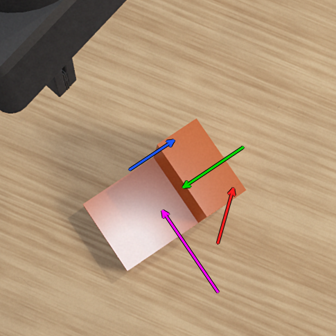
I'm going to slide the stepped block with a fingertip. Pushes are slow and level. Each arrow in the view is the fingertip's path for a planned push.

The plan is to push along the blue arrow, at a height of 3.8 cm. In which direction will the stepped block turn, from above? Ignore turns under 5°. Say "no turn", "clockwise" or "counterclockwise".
clockwise
